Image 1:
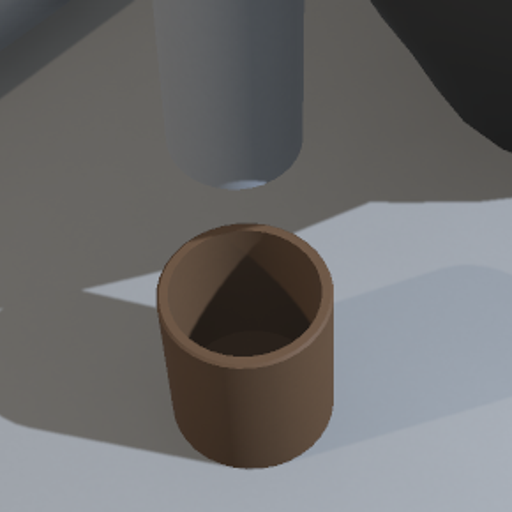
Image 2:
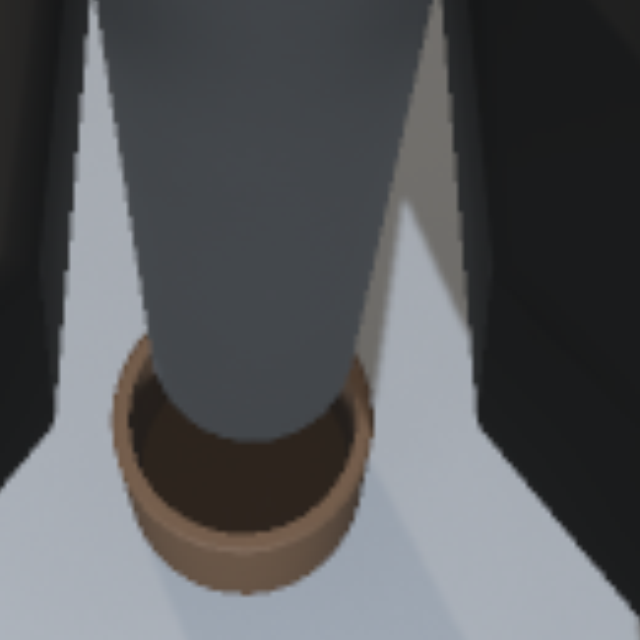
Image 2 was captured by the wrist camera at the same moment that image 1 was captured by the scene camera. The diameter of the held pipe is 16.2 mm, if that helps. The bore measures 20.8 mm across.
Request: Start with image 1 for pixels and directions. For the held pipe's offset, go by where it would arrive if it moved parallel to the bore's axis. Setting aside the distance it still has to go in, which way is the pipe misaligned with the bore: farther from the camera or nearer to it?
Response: Farther
